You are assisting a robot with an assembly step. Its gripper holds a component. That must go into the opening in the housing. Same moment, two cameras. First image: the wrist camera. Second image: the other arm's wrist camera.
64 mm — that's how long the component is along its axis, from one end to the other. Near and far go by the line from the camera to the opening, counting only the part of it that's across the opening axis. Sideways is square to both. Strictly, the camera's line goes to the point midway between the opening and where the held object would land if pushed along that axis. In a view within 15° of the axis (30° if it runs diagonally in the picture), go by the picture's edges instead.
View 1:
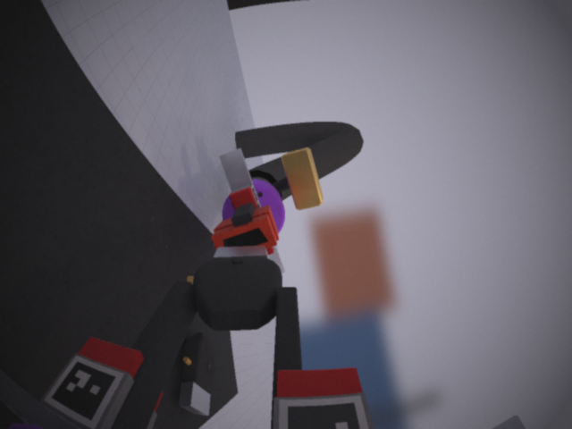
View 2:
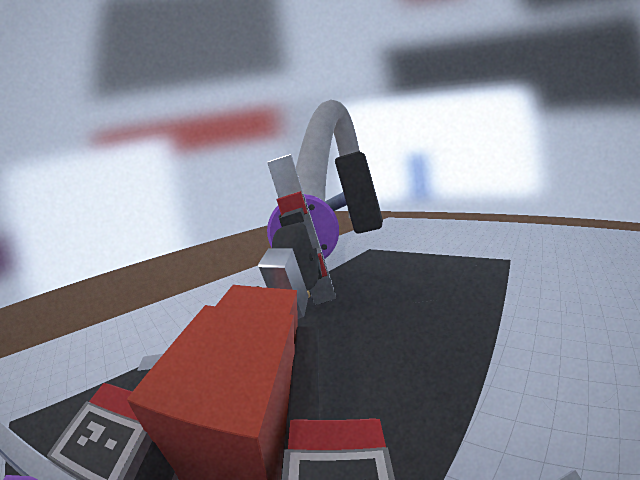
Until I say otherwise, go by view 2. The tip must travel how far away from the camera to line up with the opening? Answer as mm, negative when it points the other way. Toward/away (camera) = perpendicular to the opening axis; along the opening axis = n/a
2
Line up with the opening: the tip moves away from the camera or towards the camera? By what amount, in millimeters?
2 mm away
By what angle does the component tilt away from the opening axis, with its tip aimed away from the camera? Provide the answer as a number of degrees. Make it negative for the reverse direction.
4.1
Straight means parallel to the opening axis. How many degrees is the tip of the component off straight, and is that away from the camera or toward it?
4.1°, away from the camera
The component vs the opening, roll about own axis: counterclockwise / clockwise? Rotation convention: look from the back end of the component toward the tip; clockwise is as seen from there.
clockwise
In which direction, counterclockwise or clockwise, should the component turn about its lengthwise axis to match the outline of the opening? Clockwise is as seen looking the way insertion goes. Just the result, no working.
counterclockwise
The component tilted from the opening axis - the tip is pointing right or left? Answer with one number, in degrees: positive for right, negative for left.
1.5
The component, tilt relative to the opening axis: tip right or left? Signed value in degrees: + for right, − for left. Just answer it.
1.5
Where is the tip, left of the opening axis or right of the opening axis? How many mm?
1 mm left
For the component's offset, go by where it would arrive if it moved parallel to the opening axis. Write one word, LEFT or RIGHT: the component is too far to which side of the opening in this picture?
LEFT
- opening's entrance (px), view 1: (243, 241)
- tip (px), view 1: (242, 255)
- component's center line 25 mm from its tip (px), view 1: (240, 272)
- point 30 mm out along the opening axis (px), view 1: (237, 256)
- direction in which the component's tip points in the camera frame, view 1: [-0.14, -0.14, 0.98]
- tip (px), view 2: (282, 295)
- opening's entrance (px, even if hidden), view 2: (267, 341)
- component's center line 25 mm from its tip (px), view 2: (292, 268)
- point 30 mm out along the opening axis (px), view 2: (284, 298)
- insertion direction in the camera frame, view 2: [-0.07, 0.28, -0.96]
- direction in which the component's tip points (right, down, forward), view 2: [-0.07, 0.35, -0.93]
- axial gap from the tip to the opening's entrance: 28 mm
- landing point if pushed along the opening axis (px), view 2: (265, 336)
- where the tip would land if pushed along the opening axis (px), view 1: (246, 241)
